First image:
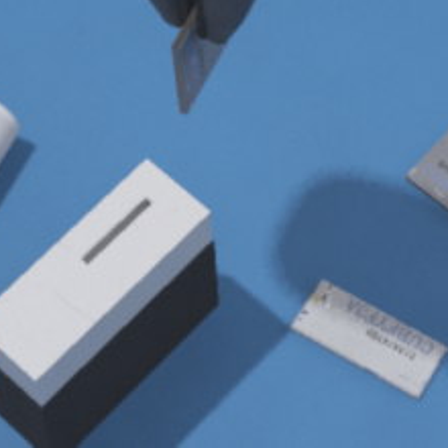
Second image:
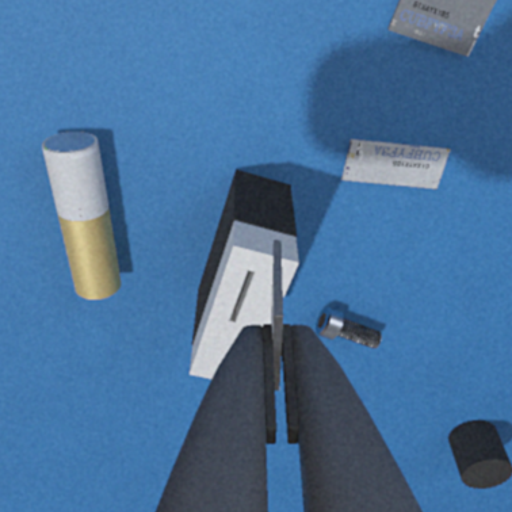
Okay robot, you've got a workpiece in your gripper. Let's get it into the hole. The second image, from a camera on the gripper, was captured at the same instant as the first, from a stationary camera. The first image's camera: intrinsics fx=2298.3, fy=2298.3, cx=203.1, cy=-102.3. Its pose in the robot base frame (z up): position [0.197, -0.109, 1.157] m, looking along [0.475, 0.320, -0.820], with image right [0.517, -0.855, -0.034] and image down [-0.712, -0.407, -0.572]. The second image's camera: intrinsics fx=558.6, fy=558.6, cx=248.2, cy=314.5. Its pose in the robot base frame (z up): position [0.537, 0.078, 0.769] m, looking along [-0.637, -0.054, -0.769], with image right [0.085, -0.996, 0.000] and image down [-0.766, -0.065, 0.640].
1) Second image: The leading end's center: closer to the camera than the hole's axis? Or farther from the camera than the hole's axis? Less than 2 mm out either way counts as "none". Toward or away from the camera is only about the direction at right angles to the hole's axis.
Closer
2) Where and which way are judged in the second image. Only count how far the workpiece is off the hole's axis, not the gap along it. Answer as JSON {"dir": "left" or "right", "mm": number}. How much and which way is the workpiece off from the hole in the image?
{"dir": "right", "mm": 11}
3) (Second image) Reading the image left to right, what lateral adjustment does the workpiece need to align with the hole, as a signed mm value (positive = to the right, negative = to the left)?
-11 mm
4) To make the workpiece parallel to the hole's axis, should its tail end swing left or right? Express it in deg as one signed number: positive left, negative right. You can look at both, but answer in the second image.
-2
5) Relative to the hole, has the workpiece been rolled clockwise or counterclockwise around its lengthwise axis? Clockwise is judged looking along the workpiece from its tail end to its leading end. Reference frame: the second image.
Counterclockwise
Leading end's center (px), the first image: (203, 78)
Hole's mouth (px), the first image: (116, 230)
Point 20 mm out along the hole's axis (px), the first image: (111, 195)
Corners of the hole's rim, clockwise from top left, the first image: (80, 258), (145, 197), (152, 202), (87, 264)
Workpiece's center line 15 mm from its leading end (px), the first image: (200, 46)
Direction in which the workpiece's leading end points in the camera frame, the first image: [0.06, 0.59, 0.80]
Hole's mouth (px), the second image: (241, 298)
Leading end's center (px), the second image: (275, 276)
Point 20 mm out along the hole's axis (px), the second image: (240, 334)
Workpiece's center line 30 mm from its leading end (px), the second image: (276, 349)
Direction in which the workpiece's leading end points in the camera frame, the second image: [0.03, -0.63, 0.78]
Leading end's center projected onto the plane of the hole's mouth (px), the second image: (271, 215)
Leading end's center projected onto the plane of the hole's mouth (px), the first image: (208, 141)
